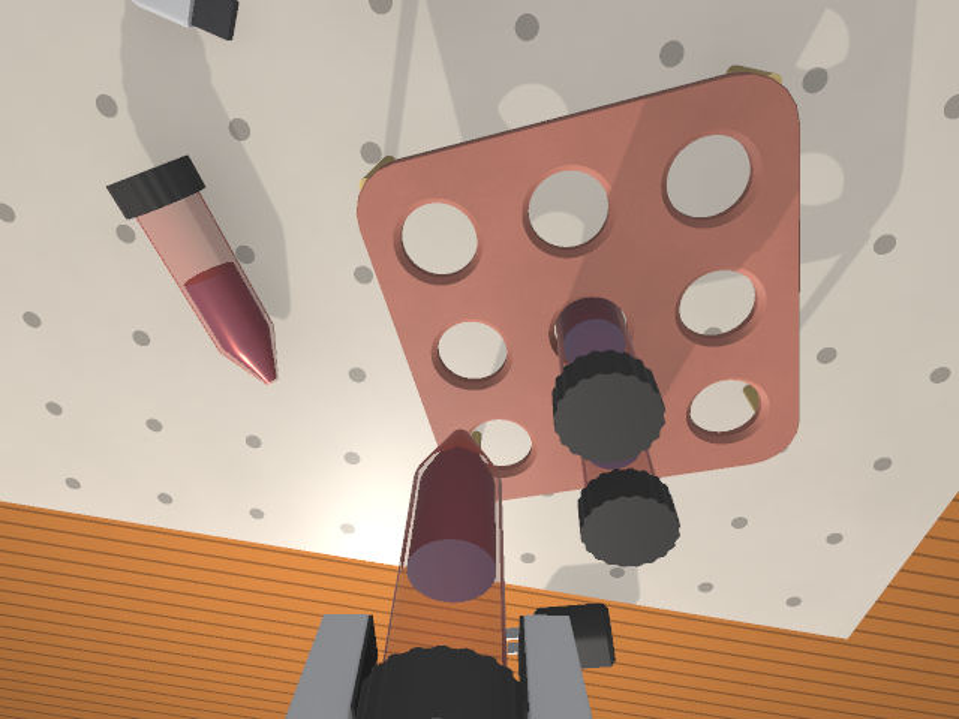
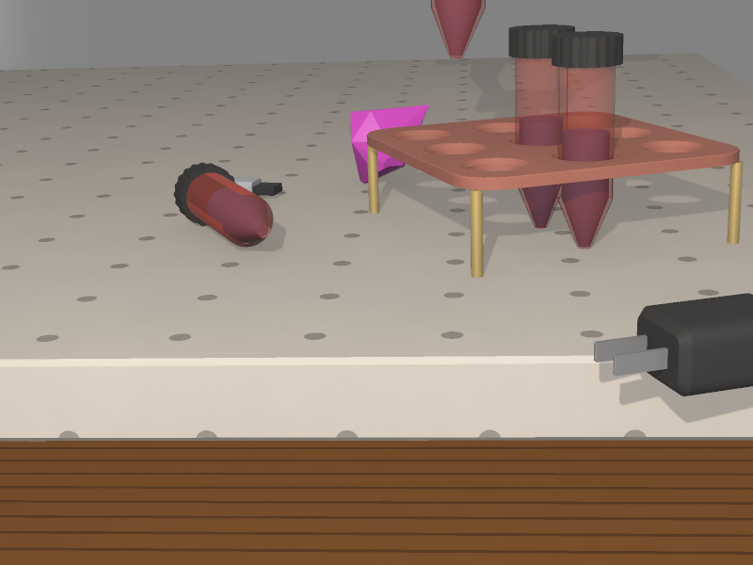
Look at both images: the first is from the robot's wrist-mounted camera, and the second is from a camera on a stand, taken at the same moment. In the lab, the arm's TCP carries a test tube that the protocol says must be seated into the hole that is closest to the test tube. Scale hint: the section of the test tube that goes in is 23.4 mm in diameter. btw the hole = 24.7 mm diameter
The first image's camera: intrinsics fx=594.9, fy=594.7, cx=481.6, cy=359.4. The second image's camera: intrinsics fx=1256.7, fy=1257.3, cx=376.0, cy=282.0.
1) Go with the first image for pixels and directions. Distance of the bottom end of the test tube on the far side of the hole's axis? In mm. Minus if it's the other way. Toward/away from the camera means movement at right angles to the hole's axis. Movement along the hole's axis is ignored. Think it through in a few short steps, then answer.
The first image: leading end at [460, 437], hole at [471, 355]
The second image: leading end at [456, 57], hole at [456, 148]
Let g be the gap along the axis, d the offset away from the first image's camera, and s the offset to the right in the first image
s ≈ 0.7 mm
In the first image it looks 24.3 mm out along the axis: 0.5 g + 0.87 d = 24.3
In the second image it looks 39.0 mm out along the axis: 0.98 g - 0.18 d = 39.0
Solving: g = 40.6 mm, d = 4.6 mm
Final answer: +4.6
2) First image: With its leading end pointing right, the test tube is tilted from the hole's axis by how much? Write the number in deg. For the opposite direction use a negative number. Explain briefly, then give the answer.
Leading end at [460, 437]
50 mm back along its center line: [451, 571]
If it were straight, that would be at [438, 573]
The difference has a component of 12.0 px right
At about 4.5 px/mm, that's 12.0 / 4.5 = 2.7 mm
Its back end leans asin(2.7 / 50) = 3° that way, so its leading end points left
Final answer: -3
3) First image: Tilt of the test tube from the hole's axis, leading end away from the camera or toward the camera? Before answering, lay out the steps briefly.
If it were straight, the test tube would be seen about 38° from end-on
It's seen about 36° from end-on
Its back end leans 38 - 36 = 2° toward the camera, so its leading end points away from the camera
Final answer: away
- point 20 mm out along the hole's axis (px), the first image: [466, 386]
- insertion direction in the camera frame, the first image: [0.07, -0.50, 0.87]
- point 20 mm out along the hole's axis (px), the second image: [455, 103]
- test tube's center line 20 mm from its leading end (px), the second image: [457, 10]
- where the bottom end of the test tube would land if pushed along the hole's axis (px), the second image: [457, 150]
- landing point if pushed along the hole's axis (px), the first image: [471, 367]
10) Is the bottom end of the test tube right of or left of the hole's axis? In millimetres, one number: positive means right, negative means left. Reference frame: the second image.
+0.6
